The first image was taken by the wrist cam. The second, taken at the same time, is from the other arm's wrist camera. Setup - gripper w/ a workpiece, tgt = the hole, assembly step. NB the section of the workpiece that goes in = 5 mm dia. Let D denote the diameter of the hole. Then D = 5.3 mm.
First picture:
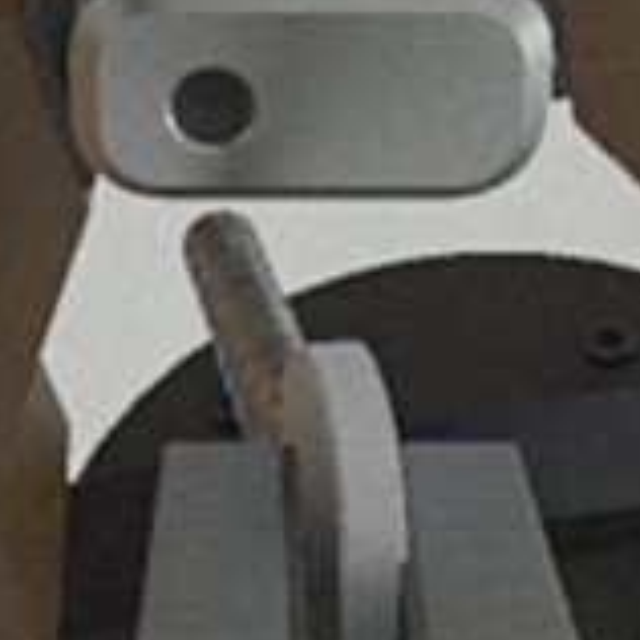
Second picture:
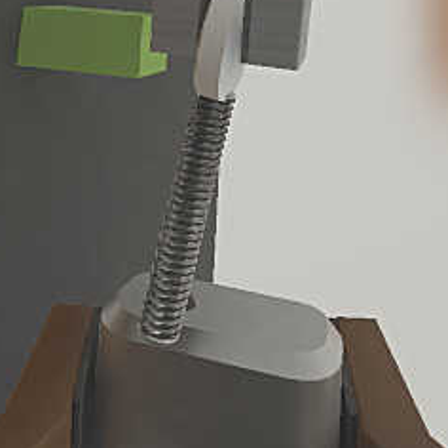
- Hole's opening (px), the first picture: (212, 109)
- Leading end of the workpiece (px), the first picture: (219, 242)
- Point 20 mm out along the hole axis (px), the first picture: (211, 269)
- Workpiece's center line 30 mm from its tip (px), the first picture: (320, 508)
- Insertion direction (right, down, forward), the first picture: [0.00, -0.51, 0.86]
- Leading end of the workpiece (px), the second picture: (157, 332)
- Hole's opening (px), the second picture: (175, 300)
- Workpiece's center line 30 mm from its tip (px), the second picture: (224, 61)
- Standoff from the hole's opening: 0.5 mm
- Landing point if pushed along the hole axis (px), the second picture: (157, 337)
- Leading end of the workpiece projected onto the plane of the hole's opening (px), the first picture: (219, 238)
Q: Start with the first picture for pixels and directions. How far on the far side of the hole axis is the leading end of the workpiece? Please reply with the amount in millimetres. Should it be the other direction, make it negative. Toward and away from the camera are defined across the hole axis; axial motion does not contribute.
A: +9.0
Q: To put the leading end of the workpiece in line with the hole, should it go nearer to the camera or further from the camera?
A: Nearer
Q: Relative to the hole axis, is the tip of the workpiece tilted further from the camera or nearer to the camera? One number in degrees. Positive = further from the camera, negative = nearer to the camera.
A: +1
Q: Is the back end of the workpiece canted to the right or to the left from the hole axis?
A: Right
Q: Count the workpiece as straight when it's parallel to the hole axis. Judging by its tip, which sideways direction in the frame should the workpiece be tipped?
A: Right
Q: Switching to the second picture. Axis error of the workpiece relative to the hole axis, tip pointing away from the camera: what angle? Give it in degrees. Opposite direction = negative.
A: +1
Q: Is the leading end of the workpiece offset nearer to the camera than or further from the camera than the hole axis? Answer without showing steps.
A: Nearer
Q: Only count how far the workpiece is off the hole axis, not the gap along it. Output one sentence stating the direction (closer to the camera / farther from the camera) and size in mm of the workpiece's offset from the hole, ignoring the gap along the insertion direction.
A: The workpiece is 8.8 mm closer to the camera.
